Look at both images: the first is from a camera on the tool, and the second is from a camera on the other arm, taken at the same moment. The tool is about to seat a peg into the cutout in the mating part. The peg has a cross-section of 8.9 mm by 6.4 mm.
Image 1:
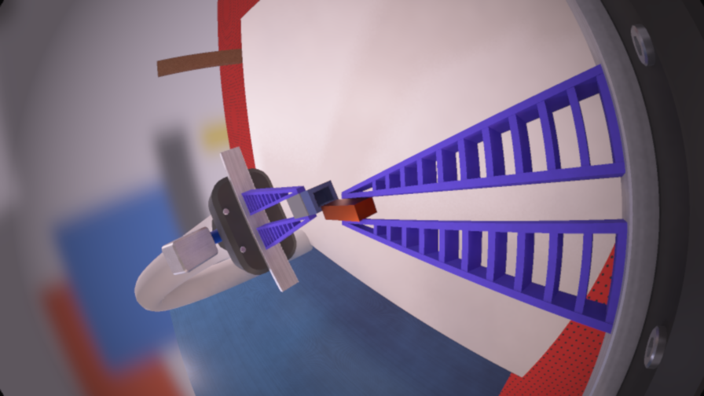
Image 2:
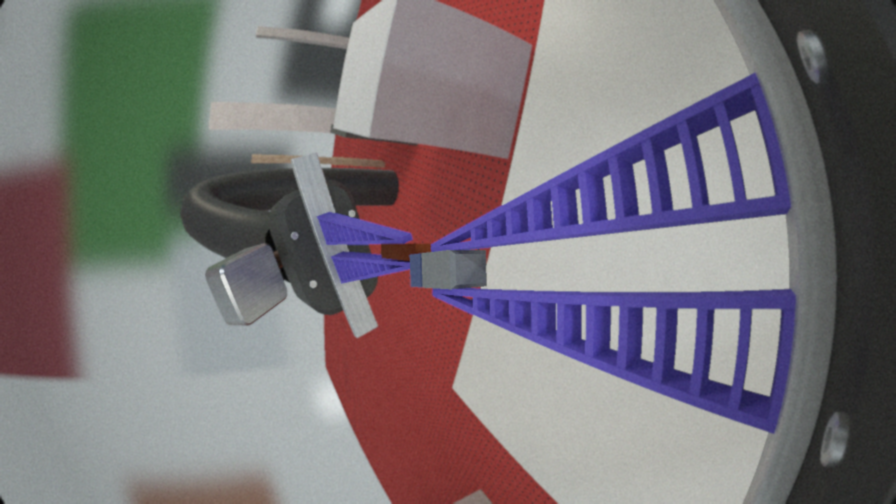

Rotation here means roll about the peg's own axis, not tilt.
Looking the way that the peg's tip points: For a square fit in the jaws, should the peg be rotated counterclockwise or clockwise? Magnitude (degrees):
Clockwise, 20 degrees

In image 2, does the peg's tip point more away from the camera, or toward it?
Toward

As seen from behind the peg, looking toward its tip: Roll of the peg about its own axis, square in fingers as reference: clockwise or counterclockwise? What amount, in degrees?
Counterclockwise, 20 degrees

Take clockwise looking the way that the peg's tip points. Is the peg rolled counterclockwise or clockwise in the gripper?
Counterclockwise
